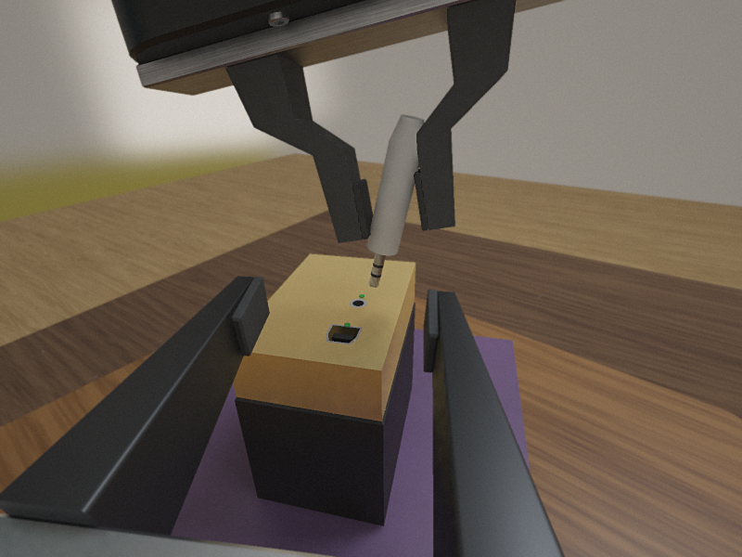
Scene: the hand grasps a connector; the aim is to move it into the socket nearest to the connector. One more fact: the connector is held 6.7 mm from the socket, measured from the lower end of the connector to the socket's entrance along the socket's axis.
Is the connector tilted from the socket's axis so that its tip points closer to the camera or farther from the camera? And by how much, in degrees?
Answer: Farther, 2°
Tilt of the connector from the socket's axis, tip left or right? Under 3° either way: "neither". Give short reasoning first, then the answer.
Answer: Tip at (373, 286)
50 mm back along its center line: (409, 129)
If it were straight, that would be at (370, 125)
The difference has a component of 39.2 px right
At about 3.66 px/mm, that's 39.2 / 3.66 = 10.7 mm
Its back end leans asin(10.7 / 50) = 12° that way, so its tip points left
Final answer: Left
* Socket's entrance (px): (358, 303)
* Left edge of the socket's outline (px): (352, 303)
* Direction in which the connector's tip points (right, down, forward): [-0.20, 0.86, 0.47]
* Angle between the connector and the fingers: 25°
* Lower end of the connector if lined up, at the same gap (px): (357, 286)
